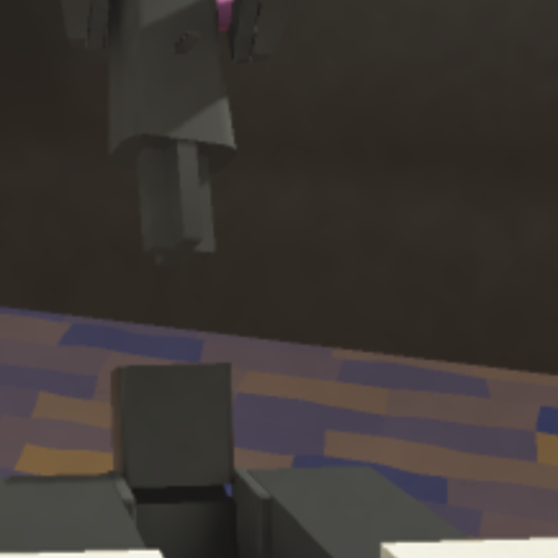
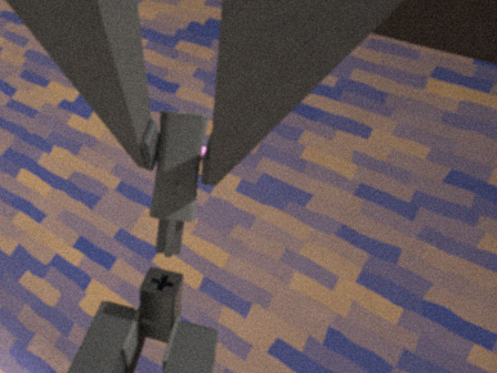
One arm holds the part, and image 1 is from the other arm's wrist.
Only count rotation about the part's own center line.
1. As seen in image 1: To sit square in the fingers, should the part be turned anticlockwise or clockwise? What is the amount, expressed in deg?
16° anticlockwise

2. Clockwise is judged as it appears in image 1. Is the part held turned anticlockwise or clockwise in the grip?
Clockwise

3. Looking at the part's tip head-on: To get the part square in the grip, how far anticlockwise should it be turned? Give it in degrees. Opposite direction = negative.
16

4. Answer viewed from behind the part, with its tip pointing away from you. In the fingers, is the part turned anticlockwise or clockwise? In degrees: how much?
16° anticlockwise
